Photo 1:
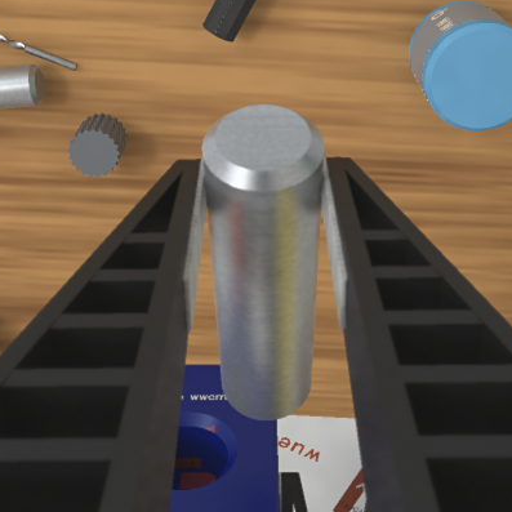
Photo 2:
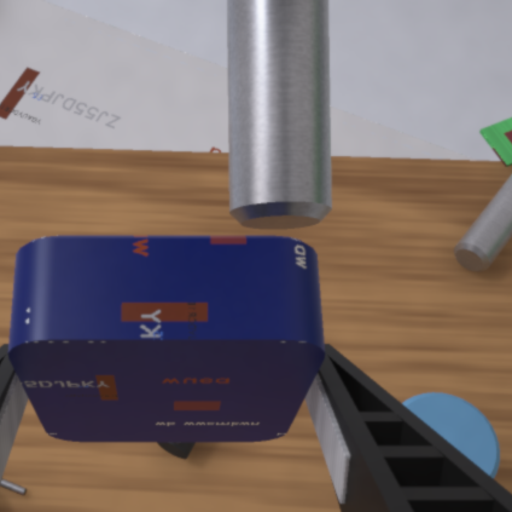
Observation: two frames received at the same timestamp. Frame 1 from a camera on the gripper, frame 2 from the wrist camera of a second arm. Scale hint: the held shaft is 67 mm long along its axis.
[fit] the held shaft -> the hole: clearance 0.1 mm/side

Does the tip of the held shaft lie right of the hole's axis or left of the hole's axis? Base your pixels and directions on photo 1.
right
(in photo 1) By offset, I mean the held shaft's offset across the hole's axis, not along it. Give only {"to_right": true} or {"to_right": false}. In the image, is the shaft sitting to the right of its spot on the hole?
{"to_right": true}
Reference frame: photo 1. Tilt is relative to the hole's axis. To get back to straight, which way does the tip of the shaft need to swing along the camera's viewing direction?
Toward the camera
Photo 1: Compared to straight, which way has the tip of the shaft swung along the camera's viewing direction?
Away from the camera
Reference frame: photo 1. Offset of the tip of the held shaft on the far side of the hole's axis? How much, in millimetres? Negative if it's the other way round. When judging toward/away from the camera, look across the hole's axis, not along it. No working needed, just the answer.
0.0
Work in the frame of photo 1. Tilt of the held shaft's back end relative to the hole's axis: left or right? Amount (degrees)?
left, 2 degrees
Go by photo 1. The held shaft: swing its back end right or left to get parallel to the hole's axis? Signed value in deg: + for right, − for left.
2
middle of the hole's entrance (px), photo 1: [184, 448]
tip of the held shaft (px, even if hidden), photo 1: [266, 384]
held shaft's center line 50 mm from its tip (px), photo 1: [264, 216]
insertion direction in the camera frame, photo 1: [0.01, 0.92, 0.39]
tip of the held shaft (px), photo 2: [280, 222]
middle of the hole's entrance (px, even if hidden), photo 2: [184, 302]
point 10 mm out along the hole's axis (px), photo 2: [183, 248]
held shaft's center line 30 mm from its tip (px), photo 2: [277, 50]
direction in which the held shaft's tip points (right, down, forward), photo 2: [0.01, 1.00, -0.02]
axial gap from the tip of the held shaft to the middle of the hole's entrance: 15.6 mm
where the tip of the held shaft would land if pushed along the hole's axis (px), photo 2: [285, 304]
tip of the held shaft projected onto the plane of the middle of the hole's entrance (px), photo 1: [266, 445]
